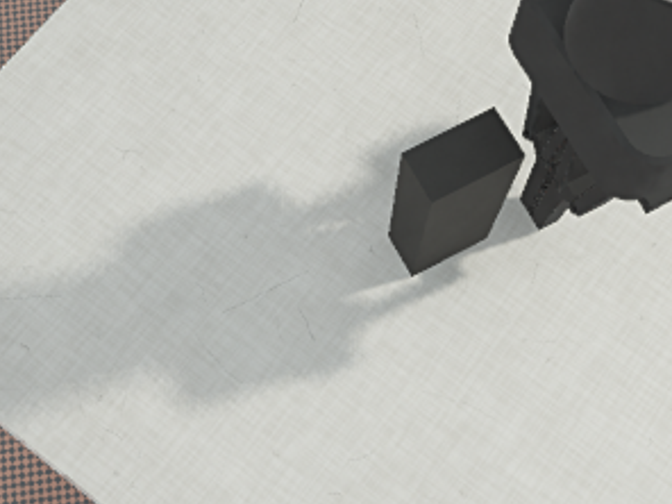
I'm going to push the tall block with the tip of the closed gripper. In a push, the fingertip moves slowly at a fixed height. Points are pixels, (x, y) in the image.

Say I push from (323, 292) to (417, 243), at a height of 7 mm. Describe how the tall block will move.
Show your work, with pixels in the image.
In the image, it goes mostly right.
The center of mass is at (449, 200). Projected to the push's height, it's at (438, 232).
The push's line passes through the center of mass.
Pushing right, through the center of mass, slides it with almost no turn.
Answer: It slides along with almost no turn.
